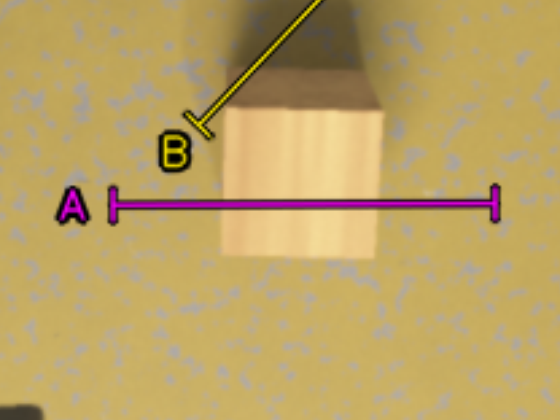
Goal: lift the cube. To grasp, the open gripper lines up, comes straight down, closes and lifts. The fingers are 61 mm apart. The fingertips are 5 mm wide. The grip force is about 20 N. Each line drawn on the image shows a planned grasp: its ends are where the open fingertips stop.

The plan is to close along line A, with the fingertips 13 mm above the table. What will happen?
It's held firmly, and lifts cleanly.
